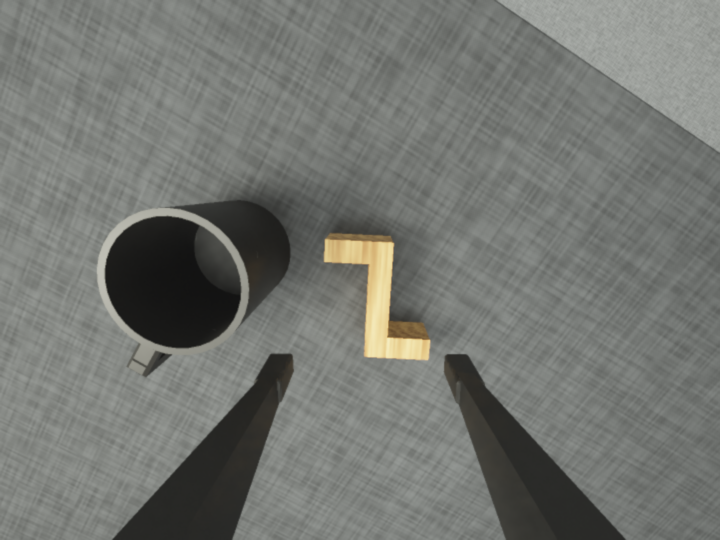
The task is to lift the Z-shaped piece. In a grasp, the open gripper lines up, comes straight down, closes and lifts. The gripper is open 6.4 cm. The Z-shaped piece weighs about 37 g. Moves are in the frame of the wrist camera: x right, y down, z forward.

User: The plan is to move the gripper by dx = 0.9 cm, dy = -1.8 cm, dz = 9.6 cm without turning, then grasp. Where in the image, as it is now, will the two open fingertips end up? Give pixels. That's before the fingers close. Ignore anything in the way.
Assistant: [332, 301] and [424, 301]

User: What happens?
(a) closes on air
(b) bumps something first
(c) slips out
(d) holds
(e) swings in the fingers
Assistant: d
